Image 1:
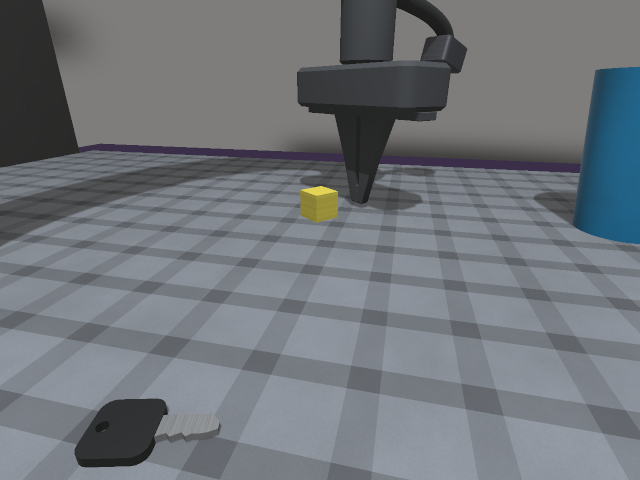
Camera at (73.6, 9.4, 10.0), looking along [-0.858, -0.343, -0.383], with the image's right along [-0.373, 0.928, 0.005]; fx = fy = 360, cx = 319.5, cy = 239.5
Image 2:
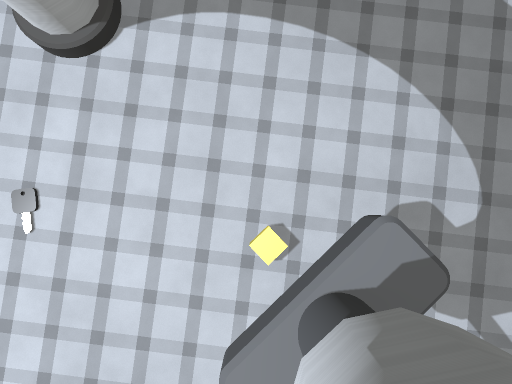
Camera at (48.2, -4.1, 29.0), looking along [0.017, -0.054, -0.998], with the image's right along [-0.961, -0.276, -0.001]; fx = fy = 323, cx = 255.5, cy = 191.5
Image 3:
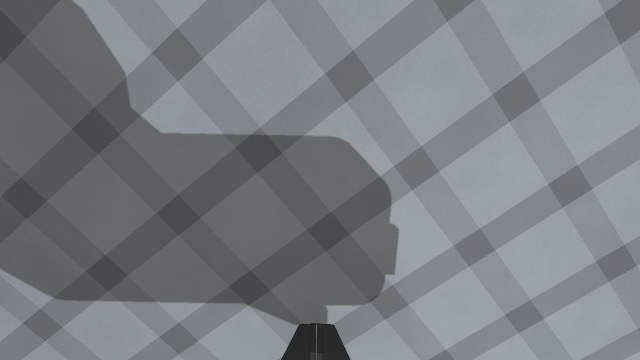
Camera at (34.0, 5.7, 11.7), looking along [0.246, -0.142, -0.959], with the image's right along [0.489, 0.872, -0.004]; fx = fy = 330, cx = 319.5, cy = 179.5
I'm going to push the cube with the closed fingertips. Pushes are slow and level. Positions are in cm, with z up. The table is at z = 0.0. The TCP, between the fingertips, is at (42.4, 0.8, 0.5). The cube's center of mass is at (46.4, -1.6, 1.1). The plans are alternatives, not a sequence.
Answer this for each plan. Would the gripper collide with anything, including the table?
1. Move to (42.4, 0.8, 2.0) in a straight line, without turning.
No
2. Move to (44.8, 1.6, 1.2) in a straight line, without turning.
No
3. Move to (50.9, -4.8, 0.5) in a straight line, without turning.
Yes
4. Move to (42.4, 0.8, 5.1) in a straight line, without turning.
No
